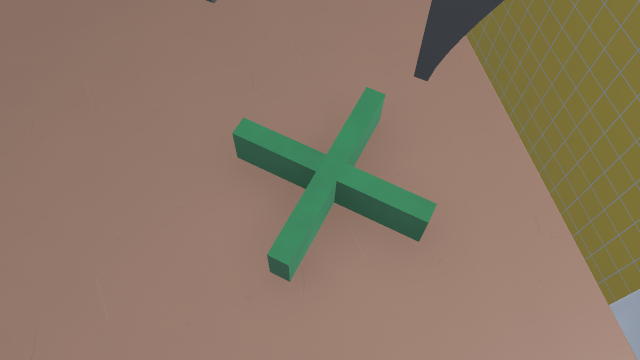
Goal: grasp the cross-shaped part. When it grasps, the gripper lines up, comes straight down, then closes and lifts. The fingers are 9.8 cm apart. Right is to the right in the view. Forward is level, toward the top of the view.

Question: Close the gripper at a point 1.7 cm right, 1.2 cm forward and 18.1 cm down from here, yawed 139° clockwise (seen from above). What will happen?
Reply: A finger hits the table on the way in.
